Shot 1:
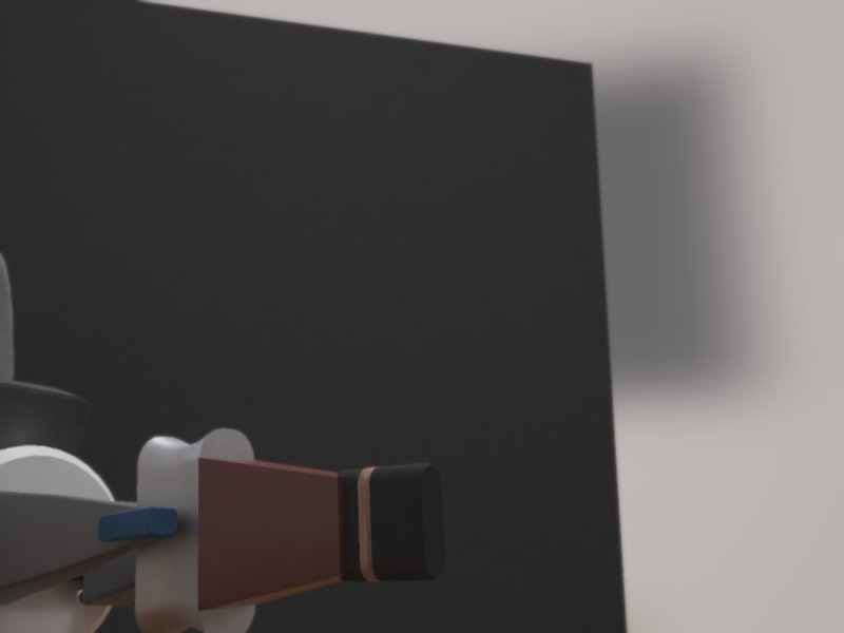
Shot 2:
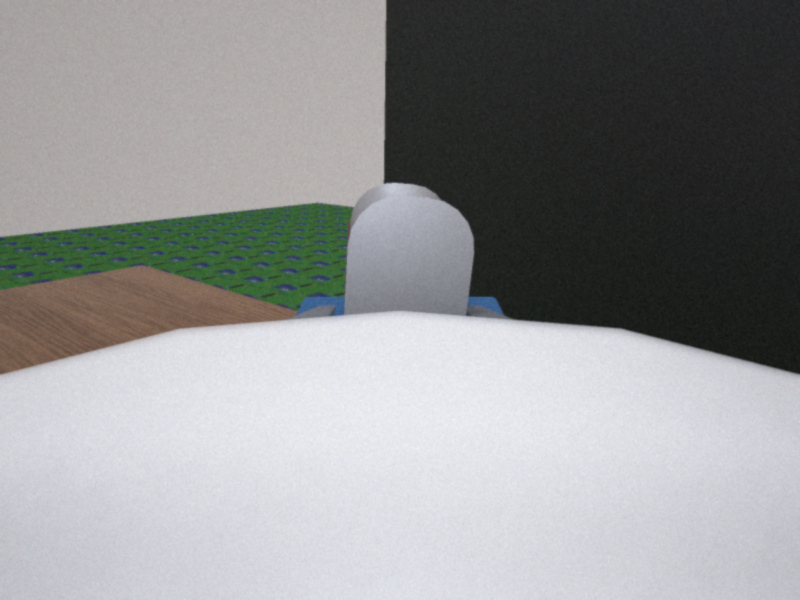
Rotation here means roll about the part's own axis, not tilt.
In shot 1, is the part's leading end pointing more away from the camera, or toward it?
Toward
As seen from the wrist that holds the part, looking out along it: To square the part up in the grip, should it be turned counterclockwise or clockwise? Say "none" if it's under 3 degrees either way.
Counterclockwise
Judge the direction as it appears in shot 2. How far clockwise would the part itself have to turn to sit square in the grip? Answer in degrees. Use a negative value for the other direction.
-5
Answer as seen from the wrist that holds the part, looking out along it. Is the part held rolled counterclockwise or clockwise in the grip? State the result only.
Clockwise
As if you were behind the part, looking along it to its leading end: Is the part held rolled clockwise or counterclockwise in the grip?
Clockwise
